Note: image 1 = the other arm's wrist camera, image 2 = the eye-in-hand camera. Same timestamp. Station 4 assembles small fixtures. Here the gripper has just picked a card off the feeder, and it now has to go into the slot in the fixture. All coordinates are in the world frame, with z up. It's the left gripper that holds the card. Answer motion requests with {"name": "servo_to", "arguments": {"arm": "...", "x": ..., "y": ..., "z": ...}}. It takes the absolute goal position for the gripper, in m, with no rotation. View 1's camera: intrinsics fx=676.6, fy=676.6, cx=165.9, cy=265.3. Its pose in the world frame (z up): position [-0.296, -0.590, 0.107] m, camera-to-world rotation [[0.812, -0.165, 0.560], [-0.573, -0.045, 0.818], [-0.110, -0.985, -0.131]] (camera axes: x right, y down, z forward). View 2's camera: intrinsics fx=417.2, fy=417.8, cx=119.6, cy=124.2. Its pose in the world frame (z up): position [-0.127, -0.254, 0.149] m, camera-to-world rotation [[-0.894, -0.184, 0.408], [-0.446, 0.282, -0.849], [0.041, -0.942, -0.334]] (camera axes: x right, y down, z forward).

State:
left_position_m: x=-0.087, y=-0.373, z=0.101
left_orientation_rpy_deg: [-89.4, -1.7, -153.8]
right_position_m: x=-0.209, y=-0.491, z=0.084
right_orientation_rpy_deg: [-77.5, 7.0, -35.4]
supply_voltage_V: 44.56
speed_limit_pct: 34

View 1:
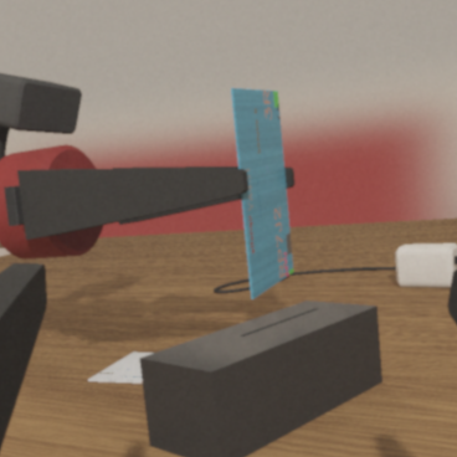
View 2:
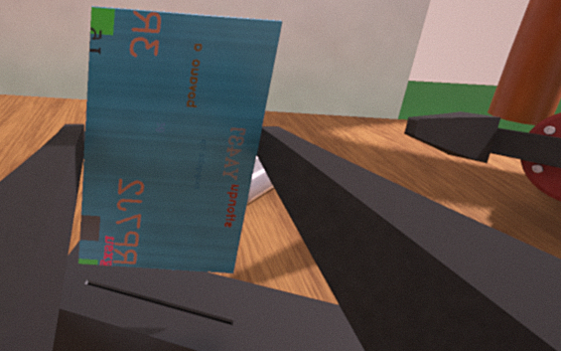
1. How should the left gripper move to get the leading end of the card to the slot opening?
{"name": "servo_to", "arguments": {"arm": "left", "x": -0.087, "y": -0.376, "z": 0.084}}
